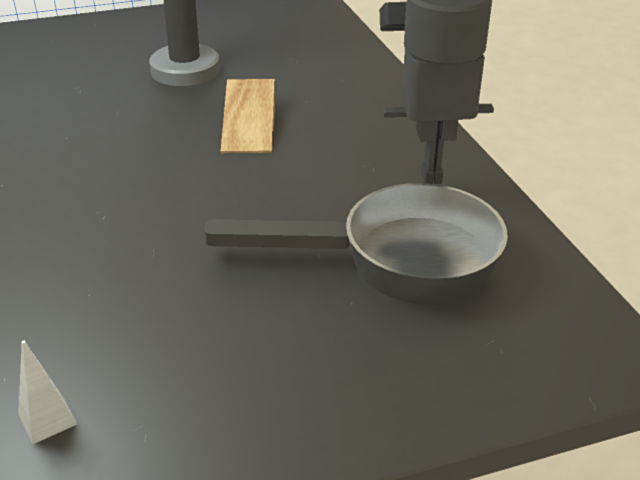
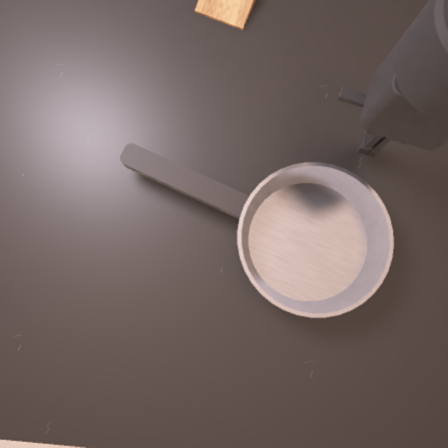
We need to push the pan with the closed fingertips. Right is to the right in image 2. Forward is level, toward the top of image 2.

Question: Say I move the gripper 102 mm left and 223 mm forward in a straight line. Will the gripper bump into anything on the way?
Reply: Yes.
